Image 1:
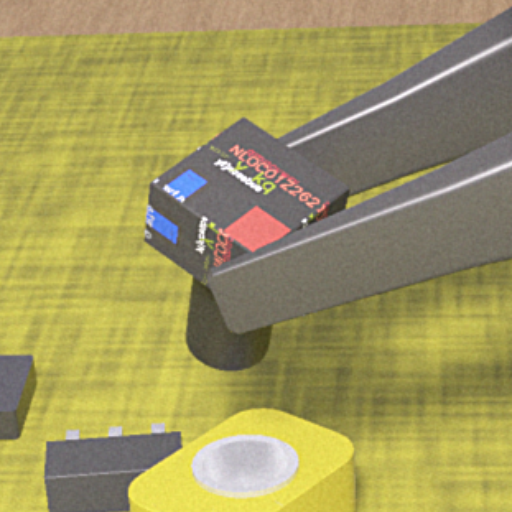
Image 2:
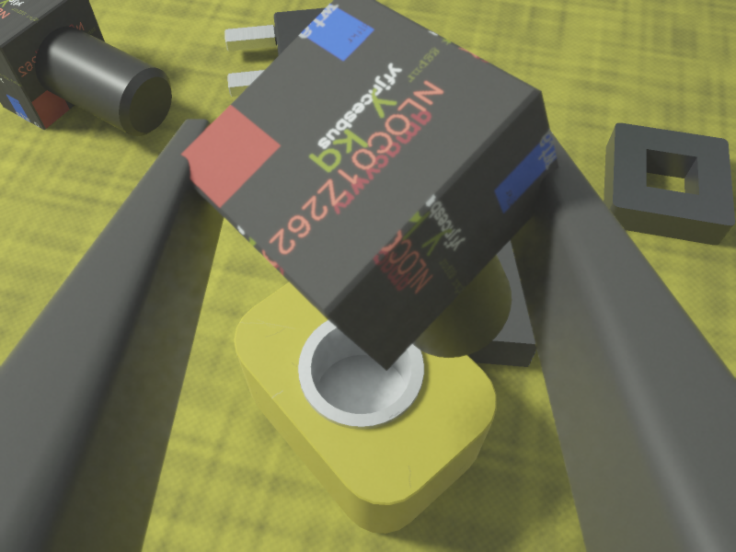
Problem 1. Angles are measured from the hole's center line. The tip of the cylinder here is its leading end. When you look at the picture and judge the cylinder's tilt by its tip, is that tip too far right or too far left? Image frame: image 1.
The tip is too far left.

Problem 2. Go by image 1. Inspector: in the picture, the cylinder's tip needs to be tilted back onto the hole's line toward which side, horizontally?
Right

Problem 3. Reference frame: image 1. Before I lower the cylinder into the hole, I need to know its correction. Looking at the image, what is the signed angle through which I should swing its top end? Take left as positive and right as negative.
8.5°

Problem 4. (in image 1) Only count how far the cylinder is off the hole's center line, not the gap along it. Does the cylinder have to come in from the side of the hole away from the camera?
Yes

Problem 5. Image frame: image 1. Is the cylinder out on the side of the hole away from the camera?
Yes

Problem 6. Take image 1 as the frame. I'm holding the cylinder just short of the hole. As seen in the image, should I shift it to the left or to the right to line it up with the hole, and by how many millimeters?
To the right, 2.5 mm

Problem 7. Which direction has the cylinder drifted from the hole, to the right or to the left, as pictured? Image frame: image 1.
It has drifted to the left.

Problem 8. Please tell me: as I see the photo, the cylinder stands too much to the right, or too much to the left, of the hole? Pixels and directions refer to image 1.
Too much to the left

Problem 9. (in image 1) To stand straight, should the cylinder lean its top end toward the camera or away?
away
